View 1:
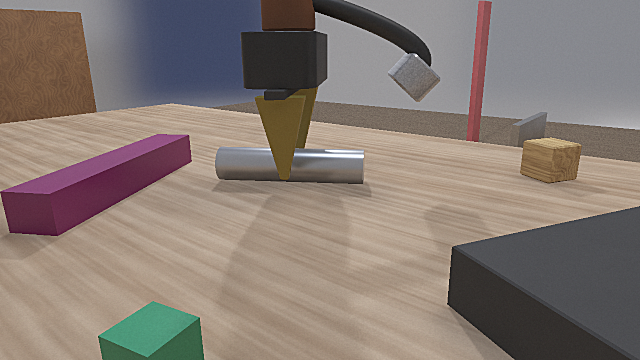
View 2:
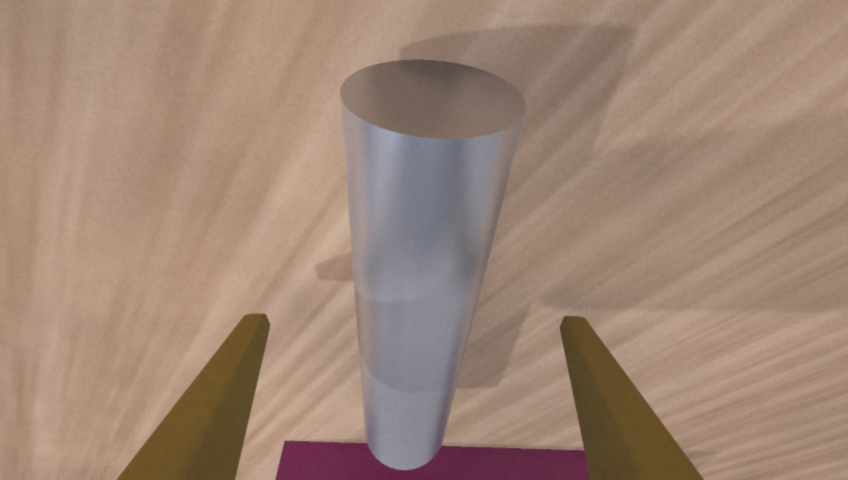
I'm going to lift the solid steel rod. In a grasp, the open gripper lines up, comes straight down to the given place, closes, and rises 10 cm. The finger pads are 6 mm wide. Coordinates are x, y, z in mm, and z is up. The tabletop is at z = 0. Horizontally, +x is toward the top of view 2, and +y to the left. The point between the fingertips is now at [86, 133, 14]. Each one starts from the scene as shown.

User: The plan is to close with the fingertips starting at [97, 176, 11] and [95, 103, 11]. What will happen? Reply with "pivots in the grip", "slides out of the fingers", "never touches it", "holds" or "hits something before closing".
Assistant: holds

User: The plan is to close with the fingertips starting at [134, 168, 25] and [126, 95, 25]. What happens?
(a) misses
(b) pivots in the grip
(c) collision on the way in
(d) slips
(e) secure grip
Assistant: d

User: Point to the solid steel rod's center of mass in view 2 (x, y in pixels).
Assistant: [413, 326]

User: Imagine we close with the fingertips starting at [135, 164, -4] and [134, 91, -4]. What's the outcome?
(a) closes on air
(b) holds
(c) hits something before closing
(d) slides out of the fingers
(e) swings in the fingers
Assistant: c

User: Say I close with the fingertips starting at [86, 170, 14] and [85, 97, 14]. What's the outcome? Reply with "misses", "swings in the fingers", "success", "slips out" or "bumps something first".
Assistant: success

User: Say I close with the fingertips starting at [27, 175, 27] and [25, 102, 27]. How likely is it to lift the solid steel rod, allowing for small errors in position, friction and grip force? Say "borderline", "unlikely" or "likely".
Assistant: unlikely

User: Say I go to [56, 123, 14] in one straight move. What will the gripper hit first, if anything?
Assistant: Nothing

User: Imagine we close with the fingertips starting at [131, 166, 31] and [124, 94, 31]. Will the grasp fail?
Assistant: Yes

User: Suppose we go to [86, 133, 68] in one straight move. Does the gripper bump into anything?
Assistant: No.

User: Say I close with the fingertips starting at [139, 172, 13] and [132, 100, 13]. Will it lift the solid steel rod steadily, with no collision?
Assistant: No.
